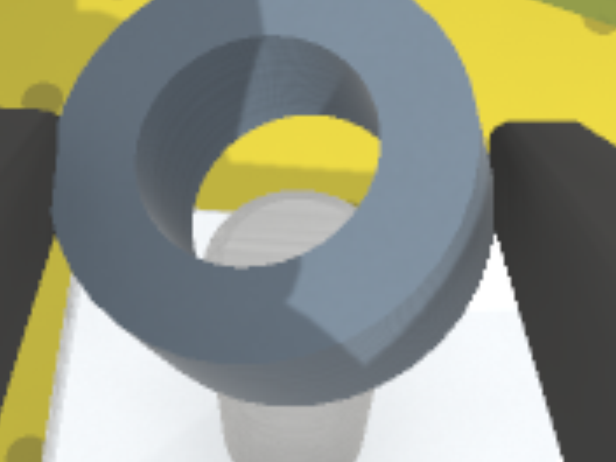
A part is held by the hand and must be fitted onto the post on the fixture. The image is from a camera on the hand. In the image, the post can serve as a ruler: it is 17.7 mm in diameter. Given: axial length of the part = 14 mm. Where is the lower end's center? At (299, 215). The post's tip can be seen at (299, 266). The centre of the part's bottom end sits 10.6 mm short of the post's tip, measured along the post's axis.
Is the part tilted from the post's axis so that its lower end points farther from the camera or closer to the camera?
farther
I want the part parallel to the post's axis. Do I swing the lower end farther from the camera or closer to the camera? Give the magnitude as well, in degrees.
6° closer
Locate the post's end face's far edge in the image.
(302, 199)
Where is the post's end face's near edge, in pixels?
(296, 336)
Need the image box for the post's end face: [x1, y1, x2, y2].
[222, 199, 375, 336]
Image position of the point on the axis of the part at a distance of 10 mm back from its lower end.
(268, 167)
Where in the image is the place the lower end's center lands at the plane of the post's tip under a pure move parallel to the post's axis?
(297, 268)
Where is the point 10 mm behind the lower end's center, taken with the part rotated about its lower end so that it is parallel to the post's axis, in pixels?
(301, 155)
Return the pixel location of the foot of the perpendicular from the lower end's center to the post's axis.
(301, 213)
